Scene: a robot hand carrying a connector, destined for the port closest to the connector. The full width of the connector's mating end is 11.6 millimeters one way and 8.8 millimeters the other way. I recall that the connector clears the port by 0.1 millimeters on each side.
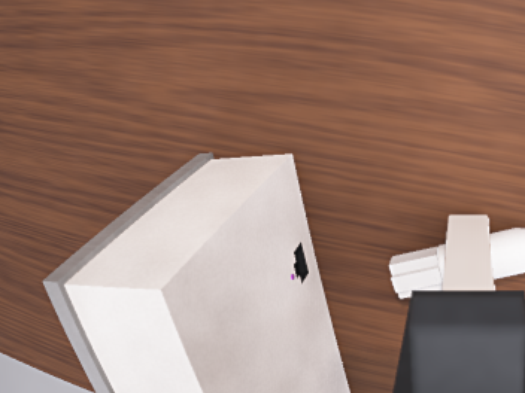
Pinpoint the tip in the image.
(395, 277)

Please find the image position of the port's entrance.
(301, 262)

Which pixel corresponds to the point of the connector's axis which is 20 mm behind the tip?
(458, 264)

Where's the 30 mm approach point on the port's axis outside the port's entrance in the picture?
(391, 262)

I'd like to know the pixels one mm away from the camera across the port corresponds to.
1.3

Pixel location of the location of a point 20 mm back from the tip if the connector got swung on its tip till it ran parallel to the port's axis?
(459, 277)

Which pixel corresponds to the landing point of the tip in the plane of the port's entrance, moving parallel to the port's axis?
(303, 277)

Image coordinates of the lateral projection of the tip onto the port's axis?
(394, 262)

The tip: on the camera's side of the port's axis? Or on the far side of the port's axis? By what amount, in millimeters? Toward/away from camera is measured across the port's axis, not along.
1.5 mm to the far side

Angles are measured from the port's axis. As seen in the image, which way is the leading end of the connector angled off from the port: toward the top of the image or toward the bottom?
bottom

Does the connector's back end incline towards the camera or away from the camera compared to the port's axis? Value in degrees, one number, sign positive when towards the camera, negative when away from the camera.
-1

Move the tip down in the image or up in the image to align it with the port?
Up

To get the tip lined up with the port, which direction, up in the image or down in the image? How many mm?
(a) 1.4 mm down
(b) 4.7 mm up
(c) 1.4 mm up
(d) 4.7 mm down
b
